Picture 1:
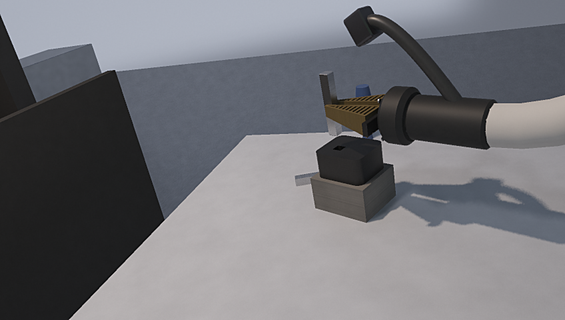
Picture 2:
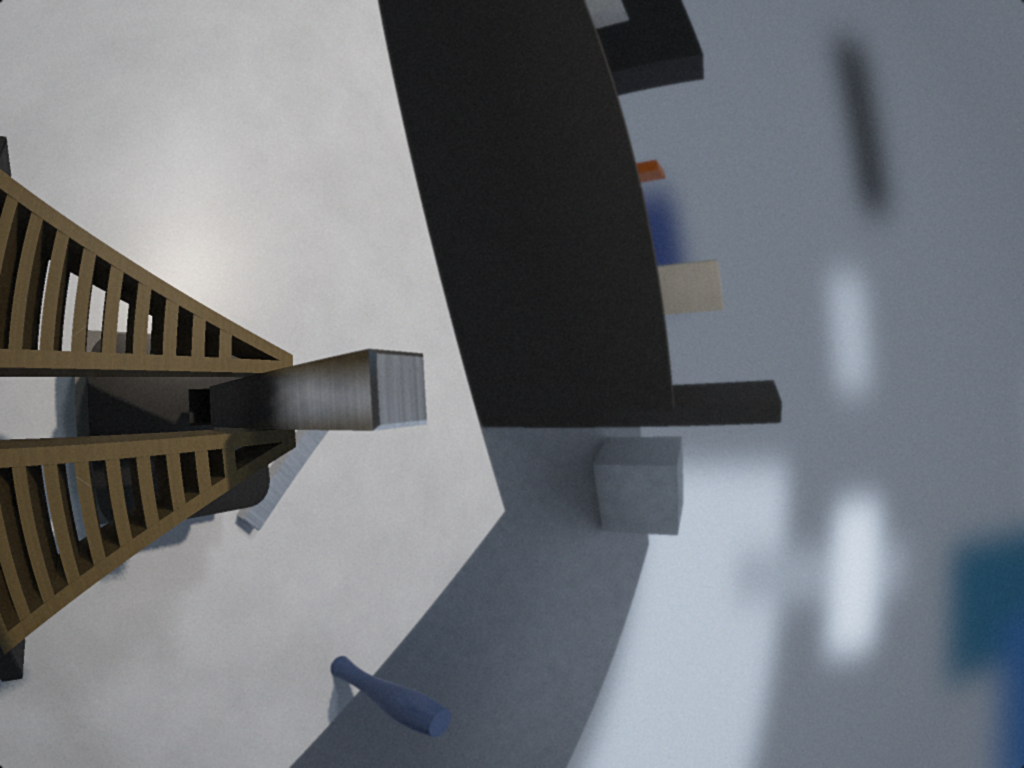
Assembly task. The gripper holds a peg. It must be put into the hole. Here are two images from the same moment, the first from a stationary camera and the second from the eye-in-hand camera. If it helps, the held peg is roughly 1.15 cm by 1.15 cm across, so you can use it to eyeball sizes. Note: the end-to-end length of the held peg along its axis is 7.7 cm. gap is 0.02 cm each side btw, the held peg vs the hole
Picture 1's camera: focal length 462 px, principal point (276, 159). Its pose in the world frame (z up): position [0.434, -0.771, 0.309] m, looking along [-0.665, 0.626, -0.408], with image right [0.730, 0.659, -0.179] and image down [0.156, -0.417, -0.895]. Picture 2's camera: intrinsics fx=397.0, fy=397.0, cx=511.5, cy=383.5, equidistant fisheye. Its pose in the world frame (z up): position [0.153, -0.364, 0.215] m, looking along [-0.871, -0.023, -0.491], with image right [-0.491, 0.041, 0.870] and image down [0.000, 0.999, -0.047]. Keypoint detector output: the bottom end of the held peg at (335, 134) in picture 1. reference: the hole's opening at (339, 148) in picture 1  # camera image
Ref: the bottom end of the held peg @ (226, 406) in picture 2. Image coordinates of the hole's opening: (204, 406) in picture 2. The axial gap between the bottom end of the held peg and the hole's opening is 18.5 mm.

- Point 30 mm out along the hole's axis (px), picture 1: (336, 125)
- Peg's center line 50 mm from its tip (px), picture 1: (329, 94)
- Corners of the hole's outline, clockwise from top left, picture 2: (188, 388), (219, 388), (221, 424), (189, 425)
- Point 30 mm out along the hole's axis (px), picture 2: (233, 406)
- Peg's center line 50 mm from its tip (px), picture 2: (308, 397)
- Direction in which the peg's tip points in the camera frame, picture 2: [-0.87, 0.07, 0.49]
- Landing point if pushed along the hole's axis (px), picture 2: (210, 406)
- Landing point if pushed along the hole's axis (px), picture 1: (337, 147)
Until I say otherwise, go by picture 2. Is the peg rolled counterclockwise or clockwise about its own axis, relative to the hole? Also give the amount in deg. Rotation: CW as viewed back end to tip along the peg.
0.0 deg
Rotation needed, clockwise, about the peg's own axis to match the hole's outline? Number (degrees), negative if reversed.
0.0
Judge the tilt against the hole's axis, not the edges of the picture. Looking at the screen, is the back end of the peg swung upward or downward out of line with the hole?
upward
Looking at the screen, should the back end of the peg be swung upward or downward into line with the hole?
downward
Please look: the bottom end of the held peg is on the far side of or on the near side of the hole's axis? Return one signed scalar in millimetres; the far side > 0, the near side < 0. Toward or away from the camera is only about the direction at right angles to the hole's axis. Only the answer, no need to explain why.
+2
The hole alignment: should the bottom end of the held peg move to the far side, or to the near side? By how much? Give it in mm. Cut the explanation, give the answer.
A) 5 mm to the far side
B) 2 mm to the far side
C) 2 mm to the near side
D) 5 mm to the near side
C
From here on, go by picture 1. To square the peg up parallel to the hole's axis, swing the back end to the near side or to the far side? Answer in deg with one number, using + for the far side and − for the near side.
+1.2
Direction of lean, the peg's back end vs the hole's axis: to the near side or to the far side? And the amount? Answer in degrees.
Near side, 1.2 deg
